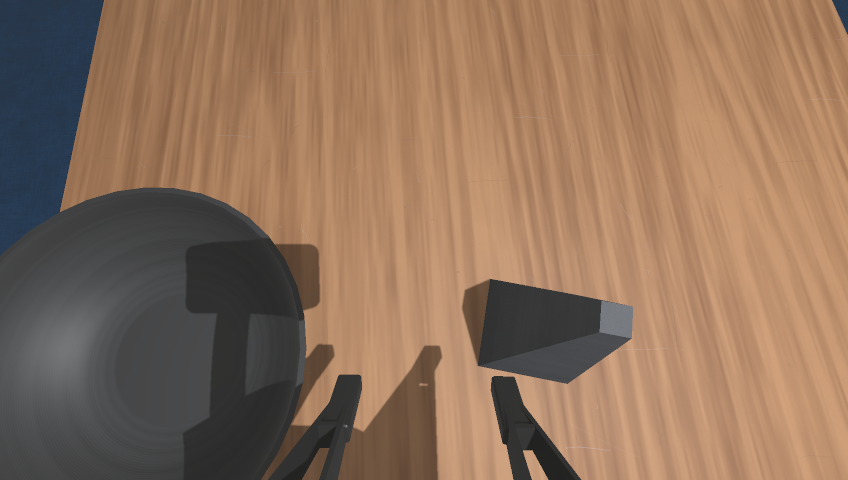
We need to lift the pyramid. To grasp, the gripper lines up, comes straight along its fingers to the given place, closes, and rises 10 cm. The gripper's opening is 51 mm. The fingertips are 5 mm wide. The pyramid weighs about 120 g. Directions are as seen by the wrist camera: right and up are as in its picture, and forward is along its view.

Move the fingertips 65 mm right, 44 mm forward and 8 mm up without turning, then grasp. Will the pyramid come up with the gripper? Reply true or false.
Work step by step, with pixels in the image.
Open fingertips: (501, 333) and (601, 334)
Their height above the table: 39 mm
Way in: clear.
The fingers overlap it by 27 mm from their tips.
Width at the pads: 39 mm
Once gripped, the pads press on it about 15° from head-on.
Weight: about 120 g
Center of mass: (544, 327)
The pads can hold that.
Answer: true

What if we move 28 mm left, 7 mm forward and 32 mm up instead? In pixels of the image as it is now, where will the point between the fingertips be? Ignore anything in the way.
(357, 297)

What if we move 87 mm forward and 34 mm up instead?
(425, 274)
